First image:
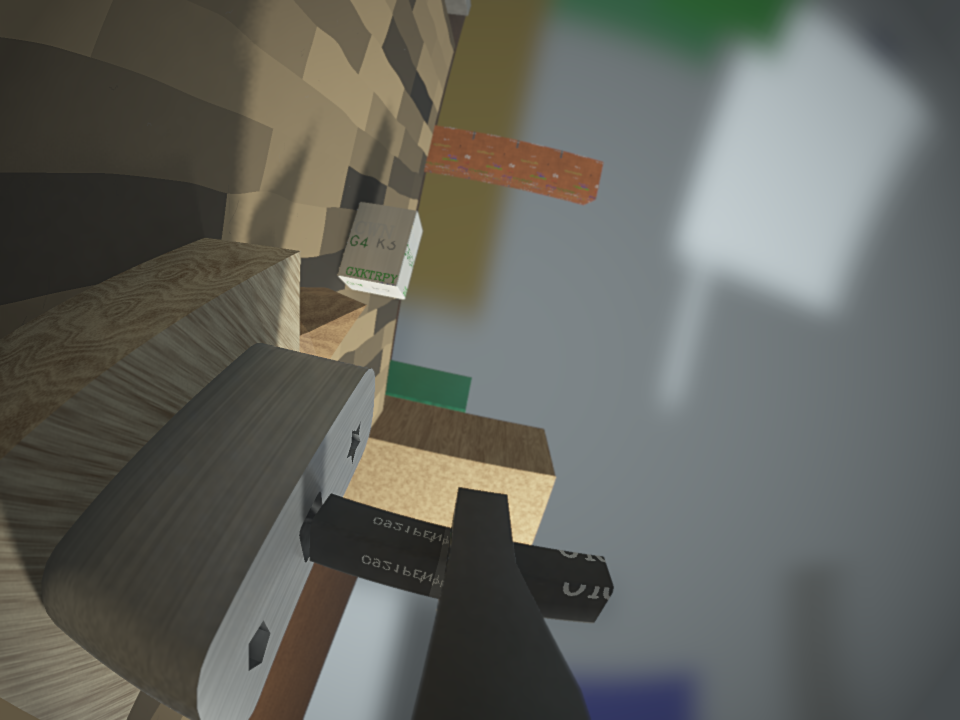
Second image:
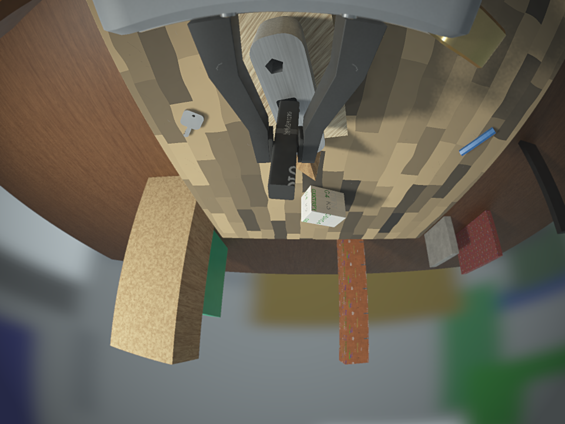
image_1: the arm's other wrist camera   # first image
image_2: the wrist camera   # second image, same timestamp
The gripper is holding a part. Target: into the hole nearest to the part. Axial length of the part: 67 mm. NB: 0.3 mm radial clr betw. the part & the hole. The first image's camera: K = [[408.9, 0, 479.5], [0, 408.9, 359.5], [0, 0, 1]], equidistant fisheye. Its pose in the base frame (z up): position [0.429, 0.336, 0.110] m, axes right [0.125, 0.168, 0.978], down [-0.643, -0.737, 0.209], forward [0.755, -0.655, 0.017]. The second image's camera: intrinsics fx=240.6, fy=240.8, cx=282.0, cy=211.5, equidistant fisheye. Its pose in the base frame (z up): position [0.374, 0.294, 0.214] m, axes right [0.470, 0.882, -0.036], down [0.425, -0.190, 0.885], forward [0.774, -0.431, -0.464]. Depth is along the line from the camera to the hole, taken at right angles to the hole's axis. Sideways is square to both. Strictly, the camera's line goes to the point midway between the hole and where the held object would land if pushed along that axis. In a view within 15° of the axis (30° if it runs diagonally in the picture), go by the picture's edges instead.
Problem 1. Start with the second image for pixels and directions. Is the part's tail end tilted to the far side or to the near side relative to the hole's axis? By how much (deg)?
1 degree to the near side
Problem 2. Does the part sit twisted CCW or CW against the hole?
It sits twisted 15° CW.
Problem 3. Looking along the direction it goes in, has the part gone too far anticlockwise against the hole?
No
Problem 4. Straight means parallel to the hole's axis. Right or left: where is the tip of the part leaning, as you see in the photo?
right
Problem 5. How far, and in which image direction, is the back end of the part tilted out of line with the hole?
2° to the left
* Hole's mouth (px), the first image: (312, 527)
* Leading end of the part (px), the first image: (320, 527)
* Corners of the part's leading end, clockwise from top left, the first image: (332, 490), (328, 531), (309, 563), (311, 521)
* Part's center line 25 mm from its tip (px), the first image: (424, 558)
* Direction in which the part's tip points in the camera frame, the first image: [-0.97, -0.25, -0.01]
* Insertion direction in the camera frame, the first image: [-0.98, -0.21, -0.02]
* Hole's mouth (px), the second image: (288, 106)
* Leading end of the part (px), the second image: (289, 108)
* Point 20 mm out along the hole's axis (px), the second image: (287, 126)
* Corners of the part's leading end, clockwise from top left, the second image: (279, 100), (299, 101), (298, 116), (279, 115)
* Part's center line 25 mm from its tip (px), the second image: (286, 133)
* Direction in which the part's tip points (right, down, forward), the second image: [0.08, -0.88, 0.47]
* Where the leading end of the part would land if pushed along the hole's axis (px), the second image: (289, 106)
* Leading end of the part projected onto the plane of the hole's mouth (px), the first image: (312, 524)
